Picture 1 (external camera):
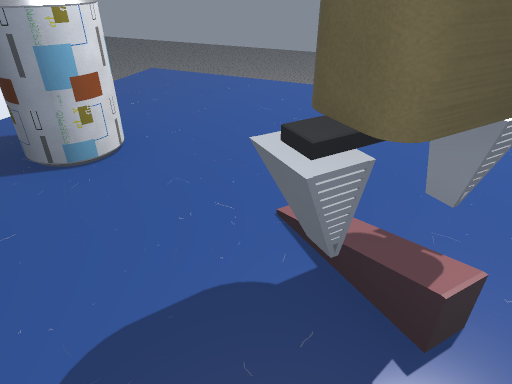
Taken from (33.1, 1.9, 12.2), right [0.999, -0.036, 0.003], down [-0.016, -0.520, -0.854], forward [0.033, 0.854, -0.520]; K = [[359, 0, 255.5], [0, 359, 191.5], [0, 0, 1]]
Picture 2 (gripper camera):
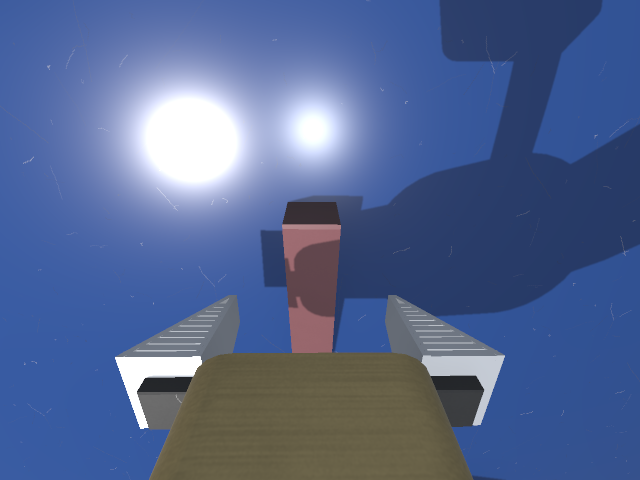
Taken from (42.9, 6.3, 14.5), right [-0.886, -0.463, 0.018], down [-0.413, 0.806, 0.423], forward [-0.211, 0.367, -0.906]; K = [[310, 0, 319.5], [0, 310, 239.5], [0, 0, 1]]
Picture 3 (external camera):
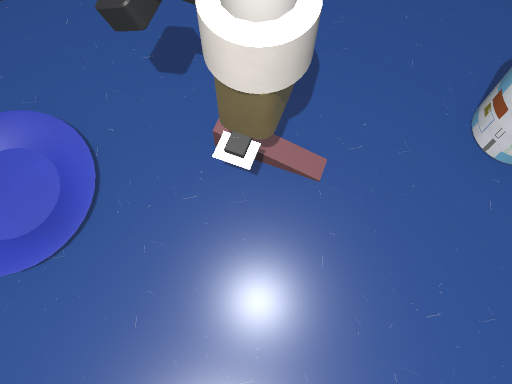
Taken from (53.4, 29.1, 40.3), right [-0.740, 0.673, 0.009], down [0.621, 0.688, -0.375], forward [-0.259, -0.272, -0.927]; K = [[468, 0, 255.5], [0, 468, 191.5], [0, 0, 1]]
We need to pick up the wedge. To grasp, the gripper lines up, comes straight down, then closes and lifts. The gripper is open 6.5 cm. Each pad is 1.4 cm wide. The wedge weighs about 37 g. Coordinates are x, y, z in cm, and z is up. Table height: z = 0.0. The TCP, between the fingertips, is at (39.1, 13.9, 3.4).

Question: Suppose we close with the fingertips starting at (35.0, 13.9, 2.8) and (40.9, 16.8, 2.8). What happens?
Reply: The fingers miss it, and close on air.
